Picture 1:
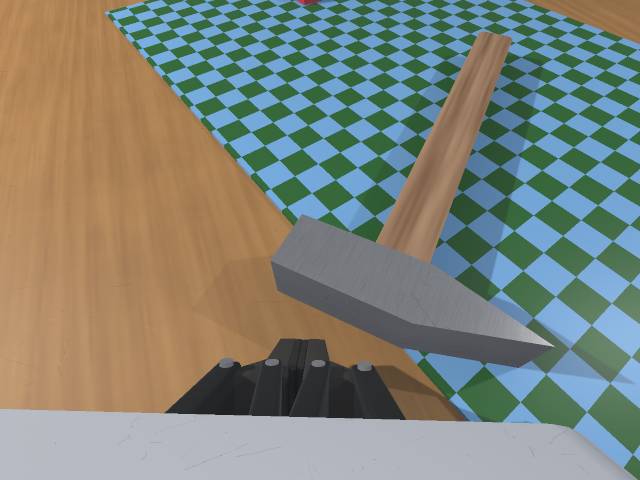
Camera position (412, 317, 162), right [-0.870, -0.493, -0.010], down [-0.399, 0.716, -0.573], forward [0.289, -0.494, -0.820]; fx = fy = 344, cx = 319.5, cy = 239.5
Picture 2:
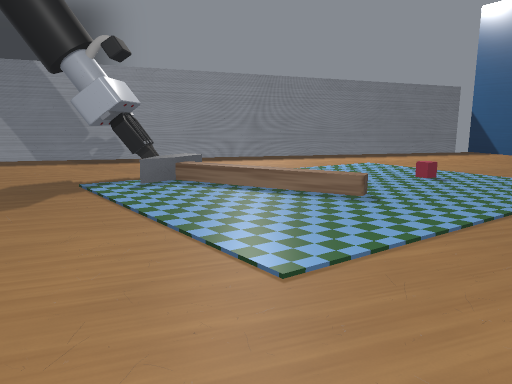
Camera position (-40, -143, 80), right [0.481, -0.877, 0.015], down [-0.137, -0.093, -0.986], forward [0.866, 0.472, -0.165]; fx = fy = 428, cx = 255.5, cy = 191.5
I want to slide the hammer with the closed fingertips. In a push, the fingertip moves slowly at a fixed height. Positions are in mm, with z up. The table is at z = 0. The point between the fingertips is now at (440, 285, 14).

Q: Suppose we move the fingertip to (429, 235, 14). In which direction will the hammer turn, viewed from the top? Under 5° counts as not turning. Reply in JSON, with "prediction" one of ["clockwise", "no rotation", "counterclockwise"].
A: {"prediction": "no rotation"}

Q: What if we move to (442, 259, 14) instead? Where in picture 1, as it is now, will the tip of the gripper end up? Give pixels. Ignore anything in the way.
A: (328, 306)

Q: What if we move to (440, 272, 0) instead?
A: (318, 342)
